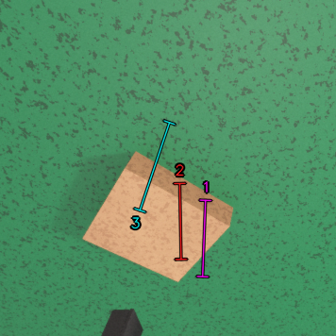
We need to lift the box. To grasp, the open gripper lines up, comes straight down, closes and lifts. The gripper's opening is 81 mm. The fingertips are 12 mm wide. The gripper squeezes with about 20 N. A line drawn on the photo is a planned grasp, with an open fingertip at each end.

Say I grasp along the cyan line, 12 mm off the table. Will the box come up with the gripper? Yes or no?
No
